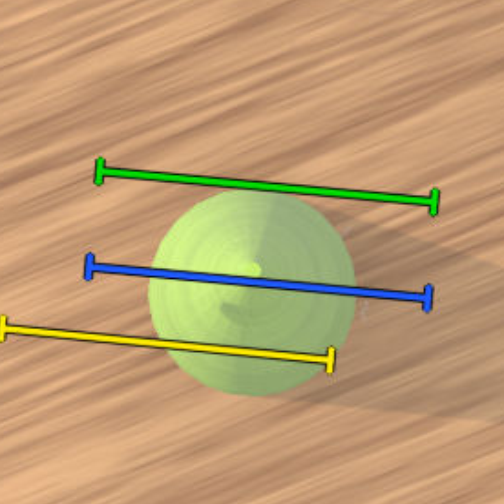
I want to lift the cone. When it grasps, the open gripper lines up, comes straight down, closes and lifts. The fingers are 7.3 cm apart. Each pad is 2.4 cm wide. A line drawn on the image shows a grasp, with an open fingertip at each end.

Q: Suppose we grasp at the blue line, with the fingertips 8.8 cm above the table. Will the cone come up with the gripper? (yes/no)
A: yes
